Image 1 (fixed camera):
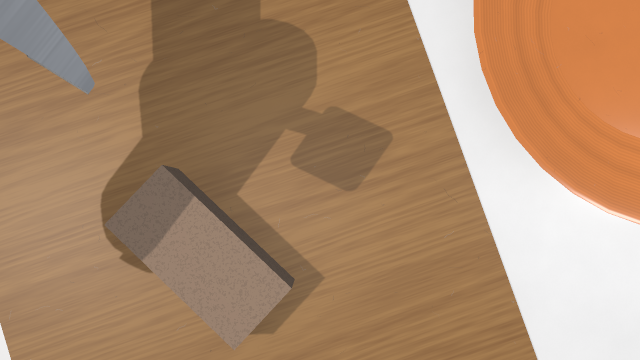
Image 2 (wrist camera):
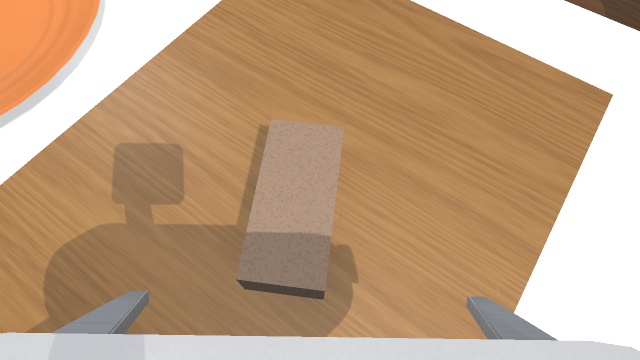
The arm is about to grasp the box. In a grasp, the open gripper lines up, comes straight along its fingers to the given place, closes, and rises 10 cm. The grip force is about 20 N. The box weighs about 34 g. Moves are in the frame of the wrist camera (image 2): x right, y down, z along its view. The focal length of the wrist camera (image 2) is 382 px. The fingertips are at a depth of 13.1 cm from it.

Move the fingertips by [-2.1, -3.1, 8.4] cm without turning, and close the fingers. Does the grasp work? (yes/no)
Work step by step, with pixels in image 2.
Open fingertips: [178, 195] and [372, 198]
Their height above the table: 3.4 cm
Way in: clear.
Between the pads: nothing. They close 0.5 cm short of it.
Answer: no
